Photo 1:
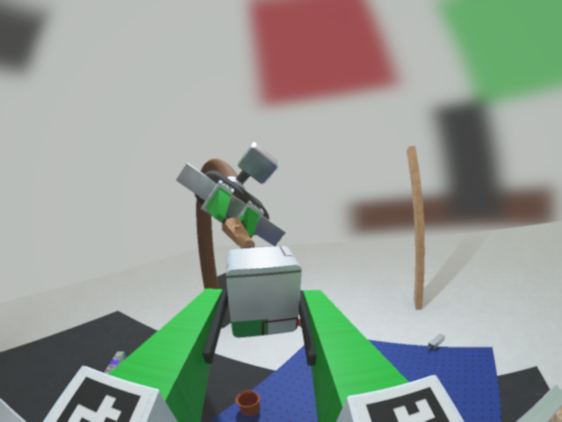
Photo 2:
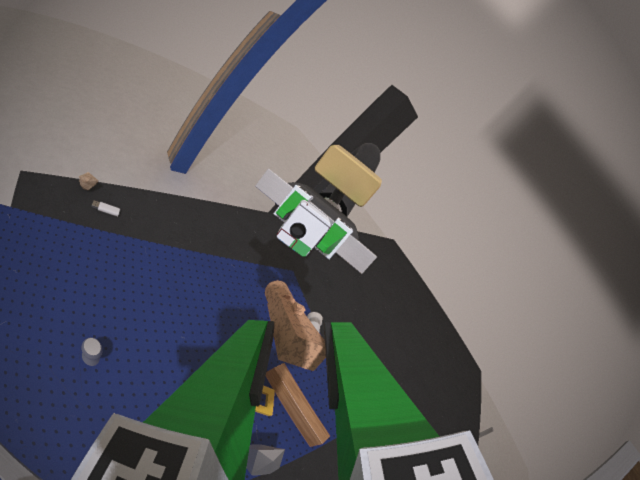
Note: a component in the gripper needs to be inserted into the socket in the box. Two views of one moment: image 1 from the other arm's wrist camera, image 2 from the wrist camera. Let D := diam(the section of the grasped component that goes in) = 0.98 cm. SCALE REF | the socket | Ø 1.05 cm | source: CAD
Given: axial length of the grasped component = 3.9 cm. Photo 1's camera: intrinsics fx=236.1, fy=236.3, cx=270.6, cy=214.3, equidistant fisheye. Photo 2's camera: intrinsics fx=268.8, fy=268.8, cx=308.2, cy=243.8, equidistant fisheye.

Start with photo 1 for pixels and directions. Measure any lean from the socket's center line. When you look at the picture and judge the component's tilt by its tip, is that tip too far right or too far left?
The tip is too far right.
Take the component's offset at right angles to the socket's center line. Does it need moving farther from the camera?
No.
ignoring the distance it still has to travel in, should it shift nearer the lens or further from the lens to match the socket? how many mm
nearer the lens, 10.1 mm
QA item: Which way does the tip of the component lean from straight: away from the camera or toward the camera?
The tip leans 12° away from the camera.
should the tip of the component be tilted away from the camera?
no
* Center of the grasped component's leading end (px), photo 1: [248, 246]
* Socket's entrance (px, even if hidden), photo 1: [265, 285]
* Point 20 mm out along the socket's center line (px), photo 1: [259, 263]
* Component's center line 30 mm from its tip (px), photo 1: [233, 228]
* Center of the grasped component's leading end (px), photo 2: [276, 290]
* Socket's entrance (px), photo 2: [297, 230]
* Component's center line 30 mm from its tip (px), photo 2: [296, 335]
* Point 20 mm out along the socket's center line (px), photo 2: [296, 238]
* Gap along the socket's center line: 67.7 mm
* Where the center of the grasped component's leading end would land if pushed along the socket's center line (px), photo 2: [289, 244]
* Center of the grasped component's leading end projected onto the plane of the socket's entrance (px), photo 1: [263, 306]
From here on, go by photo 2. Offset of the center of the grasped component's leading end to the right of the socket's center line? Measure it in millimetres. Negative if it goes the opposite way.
-3.2
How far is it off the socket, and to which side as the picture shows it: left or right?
3.2 mm to the left
